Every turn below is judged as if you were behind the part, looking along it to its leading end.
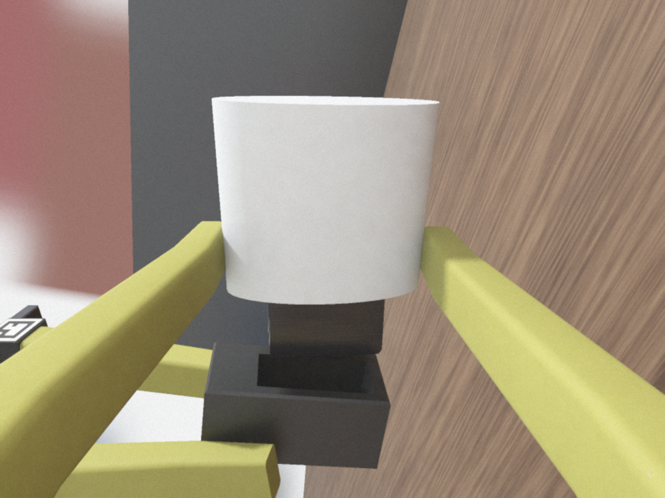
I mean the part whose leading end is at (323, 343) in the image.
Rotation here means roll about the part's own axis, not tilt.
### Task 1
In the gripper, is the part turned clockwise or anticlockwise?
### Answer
anticlockwise

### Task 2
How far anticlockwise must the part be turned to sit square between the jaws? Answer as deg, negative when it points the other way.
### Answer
-8
